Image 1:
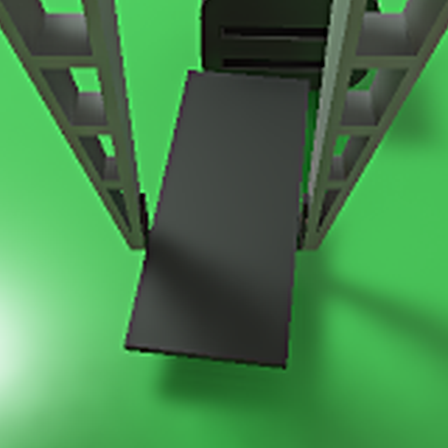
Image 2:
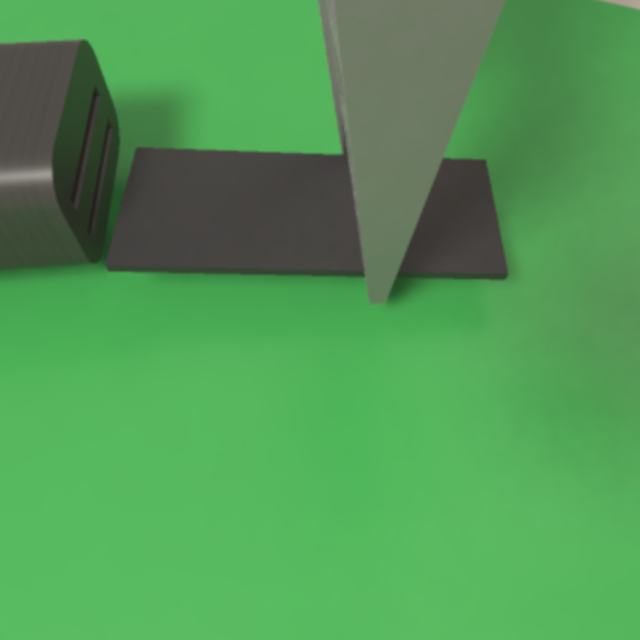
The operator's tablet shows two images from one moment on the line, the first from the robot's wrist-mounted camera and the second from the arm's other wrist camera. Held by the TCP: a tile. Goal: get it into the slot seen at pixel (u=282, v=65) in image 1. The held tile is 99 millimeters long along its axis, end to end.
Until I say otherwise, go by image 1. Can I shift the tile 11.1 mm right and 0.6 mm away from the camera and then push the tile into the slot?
Not yet. Swing the tile's tail end 5 degrees right and 3 degrees toward the camera, pivoting on its tip. Then make that move, and guide it straight in.
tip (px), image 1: (248, 78)
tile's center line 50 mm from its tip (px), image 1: (229, 197)
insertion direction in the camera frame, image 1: [0.04, -0.81, 0.59]
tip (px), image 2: (122, 205)
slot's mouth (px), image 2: (100, 175)
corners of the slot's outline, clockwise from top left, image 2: (108, 120), (111, 128), (92, 238), (88, 230)
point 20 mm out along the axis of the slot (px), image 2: (176, 170)
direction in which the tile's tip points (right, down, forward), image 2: [-1.00, -0.03, -0.07]
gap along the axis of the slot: 6.9 mm
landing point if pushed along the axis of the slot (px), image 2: (95, 207)
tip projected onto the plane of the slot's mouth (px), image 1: (248, 64)
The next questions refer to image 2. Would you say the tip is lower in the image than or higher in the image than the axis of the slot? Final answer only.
lower
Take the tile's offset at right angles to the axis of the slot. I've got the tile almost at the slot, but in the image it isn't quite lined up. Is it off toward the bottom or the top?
bottom
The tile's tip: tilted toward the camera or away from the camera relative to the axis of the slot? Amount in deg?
away, 1 degree
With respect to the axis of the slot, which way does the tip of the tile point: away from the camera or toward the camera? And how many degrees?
away, 1 degree
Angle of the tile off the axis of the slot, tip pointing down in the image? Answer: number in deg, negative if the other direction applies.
-6
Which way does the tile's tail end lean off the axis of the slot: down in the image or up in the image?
down
